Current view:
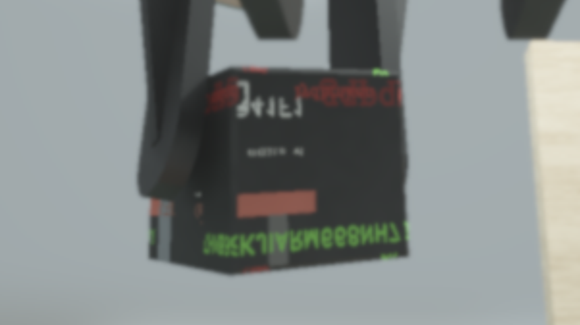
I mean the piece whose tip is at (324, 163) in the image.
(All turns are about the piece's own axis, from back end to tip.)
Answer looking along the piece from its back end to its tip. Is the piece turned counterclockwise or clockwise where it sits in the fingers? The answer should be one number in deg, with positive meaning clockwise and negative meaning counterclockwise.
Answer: 12
